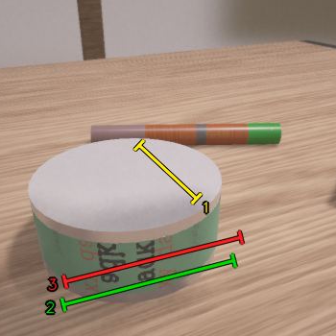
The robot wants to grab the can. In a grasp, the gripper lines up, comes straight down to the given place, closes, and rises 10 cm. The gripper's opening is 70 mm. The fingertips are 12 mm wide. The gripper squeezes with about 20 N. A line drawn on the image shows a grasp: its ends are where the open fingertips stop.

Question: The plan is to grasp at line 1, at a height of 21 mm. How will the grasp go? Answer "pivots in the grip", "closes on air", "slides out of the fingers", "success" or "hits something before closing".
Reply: hits something before closing
